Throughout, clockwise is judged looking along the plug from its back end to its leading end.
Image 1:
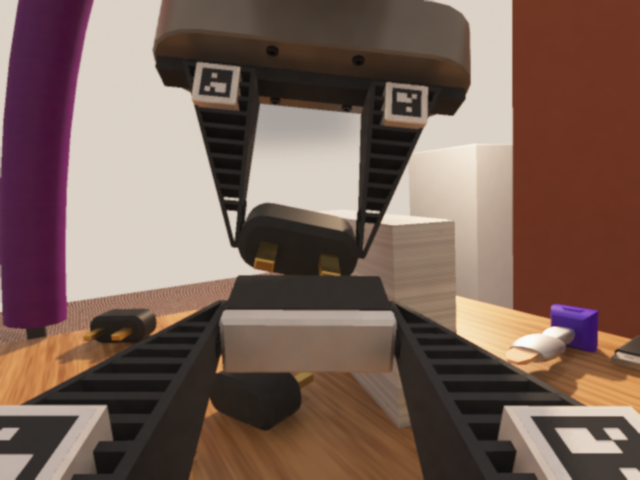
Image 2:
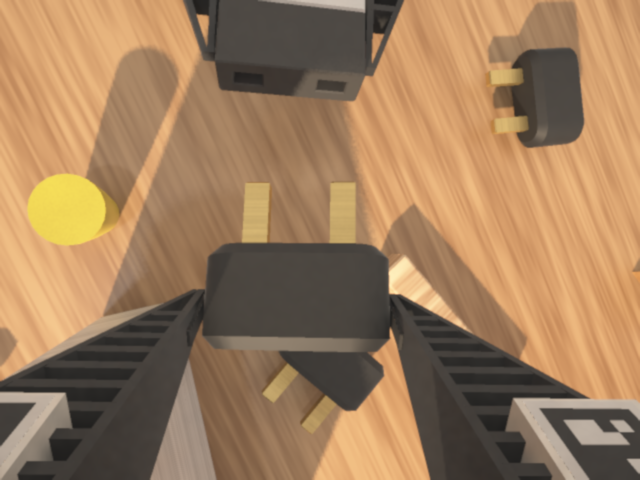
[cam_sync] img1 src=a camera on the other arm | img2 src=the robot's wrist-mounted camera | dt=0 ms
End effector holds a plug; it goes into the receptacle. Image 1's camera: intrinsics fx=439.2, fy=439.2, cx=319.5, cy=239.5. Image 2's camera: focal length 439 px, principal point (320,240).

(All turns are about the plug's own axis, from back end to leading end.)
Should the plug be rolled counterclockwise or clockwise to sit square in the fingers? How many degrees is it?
clockwise, 7 deg

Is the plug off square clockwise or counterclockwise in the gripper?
counterclockwise
